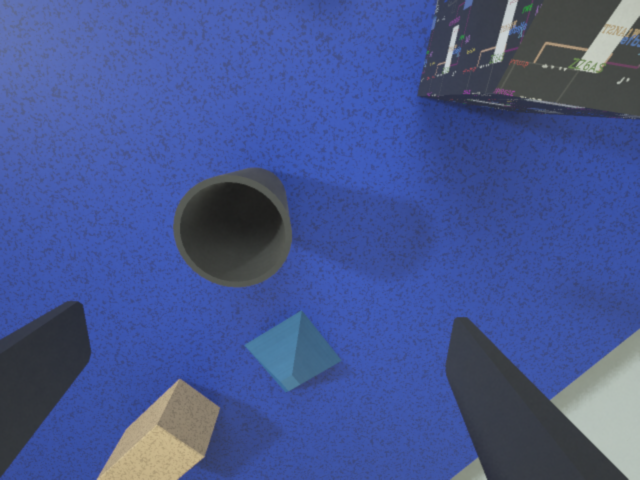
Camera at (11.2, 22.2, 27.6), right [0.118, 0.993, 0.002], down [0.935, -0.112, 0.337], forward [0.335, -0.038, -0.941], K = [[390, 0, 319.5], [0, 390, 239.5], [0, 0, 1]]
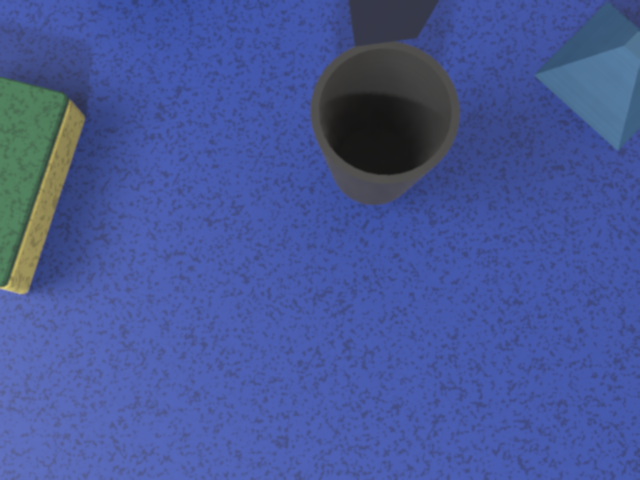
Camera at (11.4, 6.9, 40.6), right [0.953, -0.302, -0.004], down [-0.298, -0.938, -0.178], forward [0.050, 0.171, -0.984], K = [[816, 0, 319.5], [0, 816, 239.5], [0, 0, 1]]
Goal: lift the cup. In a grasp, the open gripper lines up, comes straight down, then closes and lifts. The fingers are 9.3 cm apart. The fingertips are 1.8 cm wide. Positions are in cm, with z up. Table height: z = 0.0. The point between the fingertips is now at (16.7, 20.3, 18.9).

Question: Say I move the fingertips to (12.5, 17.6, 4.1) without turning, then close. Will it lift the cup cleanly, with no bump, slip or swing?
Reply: No
